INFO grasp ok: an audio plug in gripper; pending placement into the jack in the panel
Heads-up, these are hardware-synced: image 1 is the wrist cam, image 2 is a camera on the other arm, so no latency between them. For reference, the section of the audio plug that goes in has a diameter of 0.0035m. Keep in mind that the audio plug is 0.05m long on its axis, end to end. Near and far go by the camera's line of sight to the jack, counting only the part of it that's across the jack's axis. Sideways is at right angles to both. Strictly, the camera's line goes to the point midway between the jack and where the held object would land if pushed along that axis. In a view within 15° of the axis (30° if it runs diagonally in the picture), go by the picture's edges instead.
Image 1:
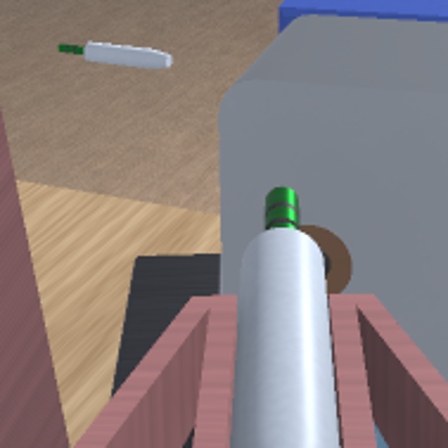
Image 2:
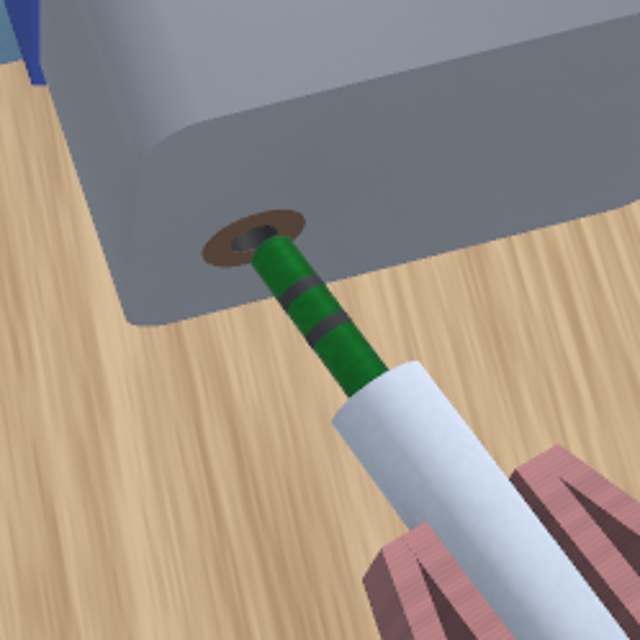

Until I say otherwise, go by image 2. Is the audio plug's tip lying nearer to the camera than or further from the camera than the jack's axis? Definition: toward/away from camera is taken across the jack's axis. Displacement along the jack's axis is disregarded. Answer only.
nearer
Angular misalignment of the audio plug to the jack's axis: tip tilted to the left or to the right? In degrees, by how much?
15 degrees left
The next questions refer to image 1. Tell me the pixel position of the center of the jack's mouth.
[313, 262]
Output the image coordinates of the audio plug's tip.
[281, 200]
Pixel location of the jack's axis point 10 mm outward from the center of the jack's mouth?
[290, 310]
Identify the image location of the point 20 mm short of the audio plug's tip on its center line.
[283, 300]
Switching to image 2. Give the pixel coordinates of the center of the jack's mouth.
[253, 238]
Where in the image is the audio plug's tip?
[266, 246]
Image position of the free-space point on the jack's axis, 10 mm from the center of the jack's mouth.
[293, 346]
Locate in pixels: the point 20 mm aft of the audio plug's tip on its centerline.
[425, 460]
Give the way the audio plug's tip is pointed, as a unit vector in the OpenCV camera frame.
[-0.50, -0.80, 0.33]
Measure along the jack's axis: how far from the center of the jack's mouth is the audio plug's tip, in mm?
5.4 mm
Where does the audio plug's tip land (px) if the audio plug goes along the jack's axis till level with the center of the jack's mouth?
[243, 185]
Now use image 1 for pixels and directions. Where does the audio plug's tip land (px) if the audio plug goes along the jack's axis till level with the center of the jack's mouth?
[294, 179]
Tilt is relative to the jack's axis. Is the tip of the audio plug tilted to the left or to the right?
The tip is tilted to the left.
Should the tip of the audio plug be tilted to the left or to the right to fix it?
The tip should be tilted to the right.
